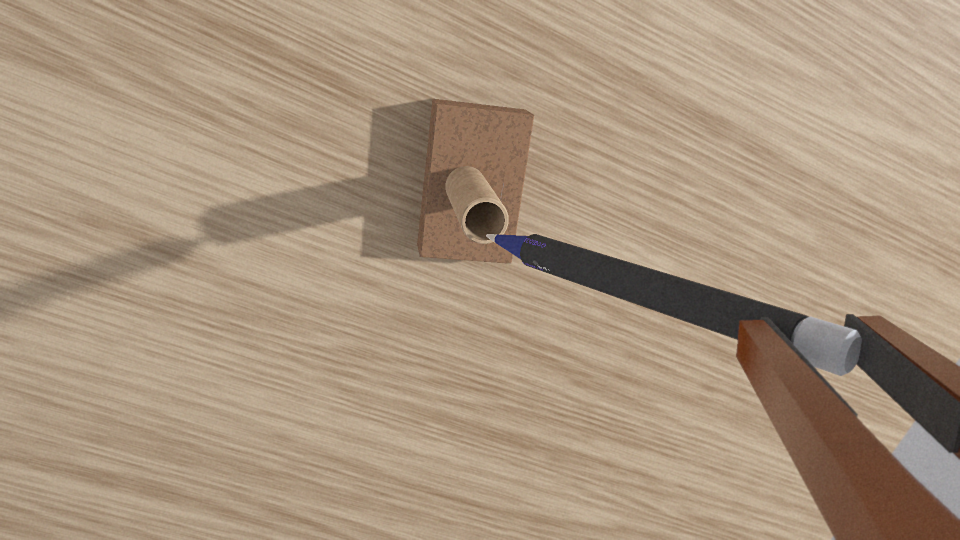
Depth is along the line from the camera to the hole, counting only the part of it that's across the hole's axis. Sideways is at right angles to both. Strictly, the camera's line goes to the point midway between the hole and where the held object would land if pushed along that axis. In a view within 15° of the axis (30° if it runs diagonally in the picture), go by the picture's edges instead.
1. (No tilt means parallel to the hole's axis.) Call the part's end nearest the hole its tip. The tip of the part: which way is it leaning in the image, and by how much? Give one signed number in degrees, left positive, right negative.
28.6°
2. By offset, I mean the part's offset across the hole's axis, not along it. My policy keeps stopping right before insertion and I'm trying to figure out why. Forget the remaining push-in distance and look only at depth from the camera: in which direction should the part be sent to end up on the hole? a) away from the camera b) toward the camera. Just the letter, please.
b
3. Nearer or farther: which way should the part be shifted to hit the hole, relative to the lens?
Nearer
